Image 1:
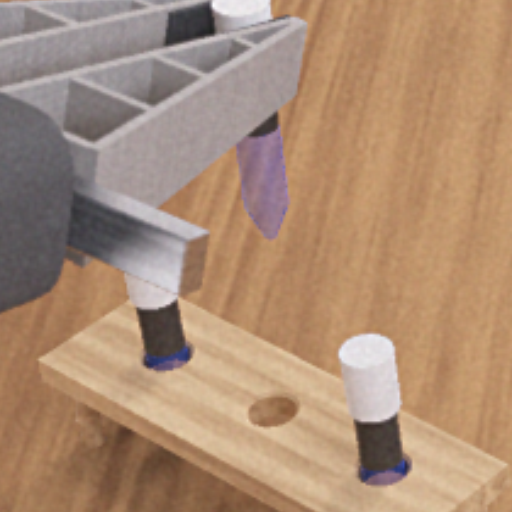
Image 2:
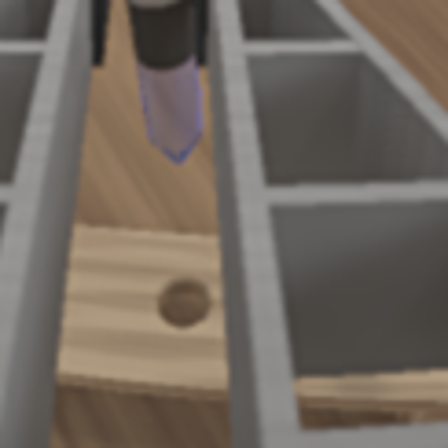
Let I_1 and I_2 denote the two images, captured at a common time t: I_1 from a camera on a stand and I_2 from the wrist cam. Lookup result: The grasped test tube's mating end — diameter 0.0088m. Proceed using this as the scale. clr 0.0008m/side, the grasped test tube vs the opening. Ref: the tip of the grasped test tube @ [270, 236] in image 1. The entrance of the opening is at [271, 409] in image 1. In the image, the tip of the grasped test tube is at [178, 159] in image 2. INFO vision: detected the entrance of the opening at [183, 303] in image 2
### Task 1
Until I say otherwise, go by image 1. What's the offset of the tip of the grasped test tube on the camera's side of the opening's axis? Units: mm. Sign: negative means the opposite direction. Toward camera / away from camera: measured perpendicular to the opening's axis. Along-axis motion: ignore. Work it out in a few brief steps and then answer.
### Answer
Image 1: tip at [270, 236], opening at [271, 409]
Image 2: tip at [178, 159], opening at [183, 303]
Let g be the gap along the axis, d the offset away from image 1's camera, and s the offset to the right in image 1
s ≈ 5.6 mm
In image 1 it looks 33.8 mm out along the axis: 0.78 g + 0.62 d = 33.8
In image 2 it looks 3.8 mm across the axis (right is positive): -0.55 d + 0.84 s = 3.8
Solving: g = 42.0 mm, d = 1.6 mm
=> -1.6

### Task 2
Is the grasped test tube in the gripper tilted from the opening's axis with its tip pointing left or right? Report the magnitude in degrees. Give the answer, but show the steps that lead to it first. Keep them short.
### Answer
Tip at [270, 236]
50 mm back along its center line: [242, 17]
If it were straight, that would be at [234, 20]
The difference has a component of 8.5 px right
At about 5.41 px/mm, that's 8.5 / 5.41 = 1.6 mm
Its back end leans asin(1.6 / 50) = 2° that way, so its tip points left
=> Left, 2°
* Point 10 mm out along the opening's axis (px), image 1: [265, 371]
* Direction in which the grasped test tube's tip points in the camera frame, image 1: [0.00, 0.81, 0.59]
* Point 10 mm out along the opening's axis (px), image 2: [178, 279]
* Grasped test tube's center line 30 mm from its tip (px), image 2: [162, 29]
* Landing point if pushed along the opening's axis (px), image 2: [198, 280]
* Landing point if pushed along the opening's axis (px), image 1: [297, 400]
